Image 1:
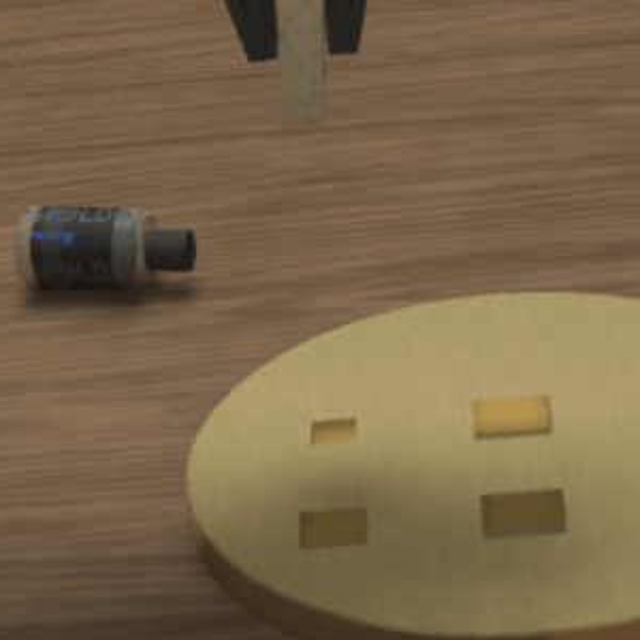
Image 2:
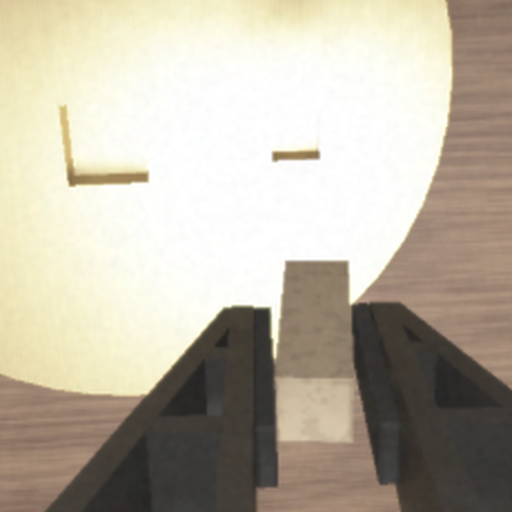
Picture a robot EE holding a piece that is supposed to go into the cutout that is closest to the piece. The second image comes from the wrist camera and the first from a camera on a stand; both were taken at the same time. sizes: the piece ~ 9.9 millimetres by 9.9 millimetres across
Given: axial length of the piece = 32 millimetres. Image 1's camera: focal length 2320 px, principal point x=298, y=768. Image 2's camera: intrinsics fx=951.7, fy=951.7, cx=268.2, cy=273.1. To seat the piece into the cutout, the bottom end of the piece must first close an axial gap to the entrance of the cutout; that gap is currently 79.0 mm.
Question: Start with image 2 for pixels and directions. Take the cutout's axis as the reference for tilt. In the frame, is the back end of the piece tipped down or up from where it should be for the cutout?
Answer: down

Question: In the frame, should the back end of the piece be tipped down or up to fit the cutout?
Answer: up

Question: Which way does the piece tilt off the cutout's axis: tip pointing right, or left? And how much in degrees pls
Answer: right, 4 degrees

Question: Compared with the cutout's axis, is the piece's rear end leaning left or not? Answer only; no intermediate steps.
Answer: yes

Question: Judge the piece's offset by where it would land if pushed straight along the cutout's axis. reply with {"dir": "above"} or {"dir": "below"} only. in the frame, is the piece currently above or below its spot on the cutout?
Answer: {"dir": "below"}

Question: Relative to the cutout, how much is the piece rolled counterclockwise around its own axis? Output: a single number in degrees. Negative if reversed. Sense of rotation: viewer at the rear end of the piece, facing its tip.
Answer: -1
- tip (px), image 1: x=303, y=118
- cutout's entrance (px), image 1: x=333, y=431
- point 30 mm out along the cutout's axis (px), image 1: x=322, y=321
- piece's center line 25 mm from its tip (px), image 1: x=300, y=5
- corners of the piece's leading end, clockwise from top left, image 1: x=284, y=113, x=322, y=113, x=321, y=124, x=282, y=124
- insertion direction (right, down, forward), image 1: [0.10, 0.78, 0.62]
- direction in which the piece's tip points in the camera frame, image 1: [0.02, 0.85, 0.53]
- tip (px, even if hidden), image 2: x=316, y=286
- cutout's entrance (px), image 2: x=295, y=137
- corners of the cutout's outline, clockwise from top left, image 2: x=269, y=114, x=319, y=112, x=320, y=160, x=271, y=162
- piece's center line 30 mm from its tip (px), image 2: x=313, y=402
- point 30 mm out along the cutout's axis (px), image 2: x=301, y=173
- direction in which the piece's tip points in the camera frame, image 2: [0.06, -0.48, 0.88]
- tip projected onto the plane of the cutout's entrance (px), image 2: x=295, y=154
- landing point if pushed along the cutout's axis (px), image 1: x=333, y=423
